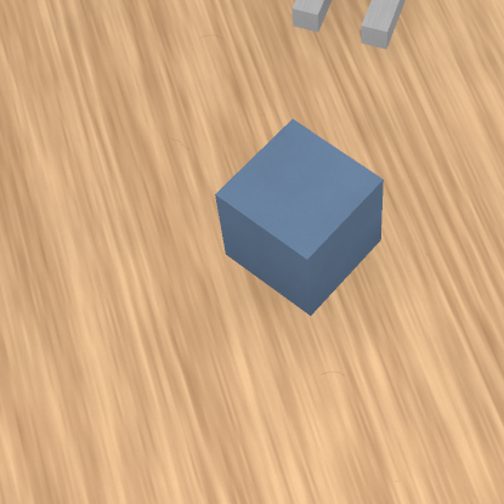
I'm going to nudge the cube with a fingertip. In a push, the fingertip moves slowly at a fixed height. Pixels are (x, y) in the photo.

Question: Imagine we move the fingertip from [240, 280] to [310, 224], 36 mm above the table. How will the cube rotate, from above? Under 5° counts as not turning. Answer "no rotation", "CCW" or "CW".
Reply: CCW
